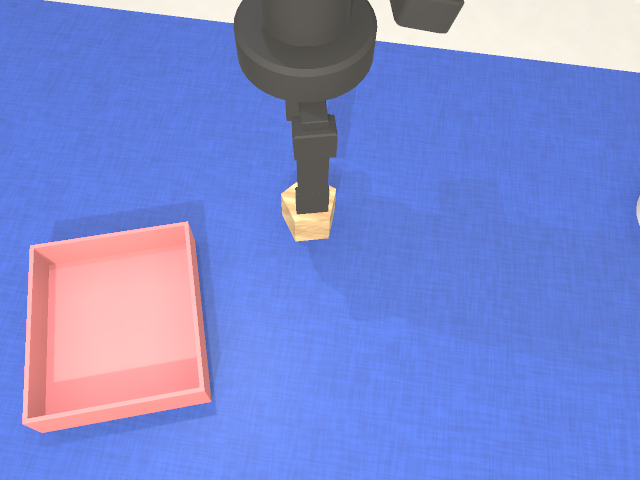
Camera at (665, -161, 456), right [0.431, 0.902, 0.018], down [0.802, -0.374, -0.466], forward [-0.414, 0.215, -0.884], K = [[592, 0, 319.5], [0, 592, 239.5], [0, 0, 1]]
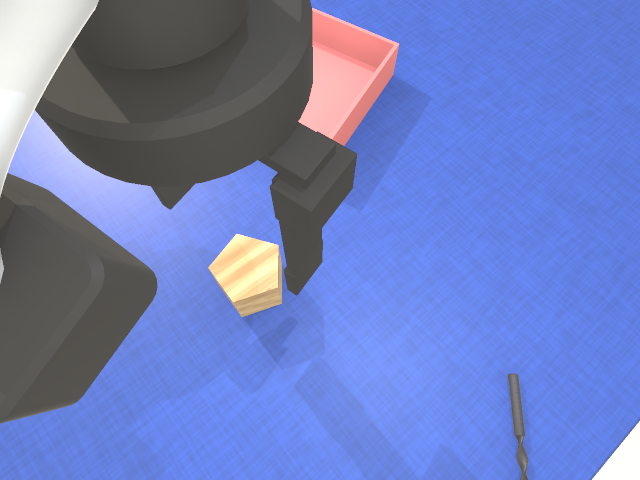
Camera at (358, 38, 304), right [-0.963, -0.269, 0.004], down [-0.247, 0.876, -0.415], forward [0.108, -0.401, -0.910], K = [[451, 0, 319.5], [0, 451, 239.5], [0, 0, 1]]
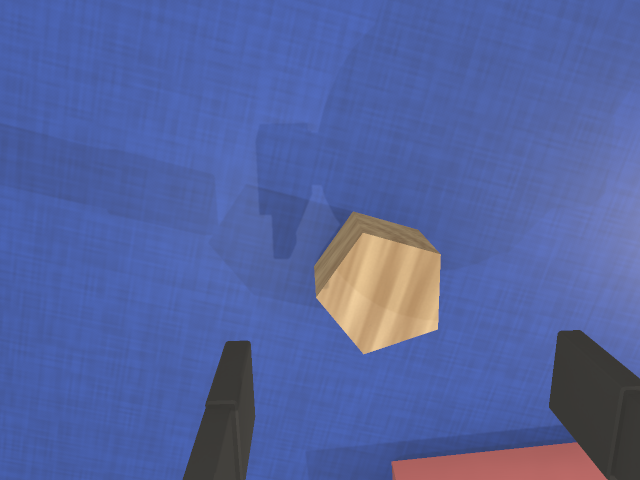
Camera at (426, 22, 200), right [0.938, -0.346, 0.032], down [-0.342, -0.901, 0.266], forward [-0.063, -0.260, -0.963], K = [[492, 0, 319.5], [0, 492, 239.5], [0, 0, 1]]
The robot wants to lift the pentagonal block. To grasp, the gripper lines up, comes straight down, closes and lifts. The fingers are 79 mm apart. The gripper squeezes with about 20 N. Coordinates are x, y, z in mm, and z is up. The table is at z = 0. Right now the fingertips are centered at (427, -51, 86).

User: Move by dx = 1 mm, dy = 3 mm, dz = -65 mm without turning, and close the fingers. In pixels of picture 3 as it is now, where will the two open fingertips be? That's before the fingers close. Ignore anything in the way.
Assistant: (268, 282) and (470, 276)

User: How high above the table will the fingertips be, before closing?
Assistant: 20 mm

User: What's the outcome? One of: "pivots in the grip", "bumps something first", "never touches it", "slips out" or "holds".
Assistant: holds

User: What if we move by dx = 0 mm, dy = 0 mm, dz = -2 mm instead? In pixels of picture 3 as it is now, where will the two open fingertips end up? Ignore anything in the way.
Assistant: (253, 376) and (549, 367)

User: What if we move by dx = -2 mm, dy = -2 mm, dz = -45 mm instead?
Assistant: (264, 317) and (487, 310)

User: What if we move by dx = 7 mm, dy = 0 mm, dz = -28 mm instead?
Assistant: (283, 324) and (532, 316)
